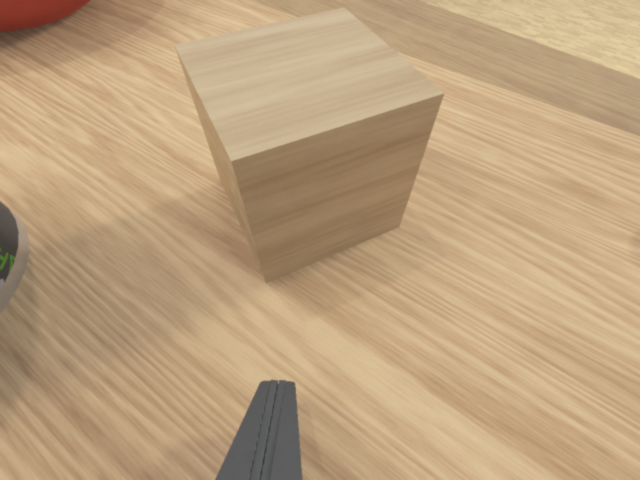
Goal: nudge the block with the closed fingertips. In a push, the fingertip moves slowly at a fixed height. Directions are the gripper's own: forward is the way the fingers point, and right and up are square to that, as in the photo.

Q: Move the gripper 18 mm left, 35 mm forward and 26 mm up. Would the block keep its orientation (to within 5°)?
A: Yes
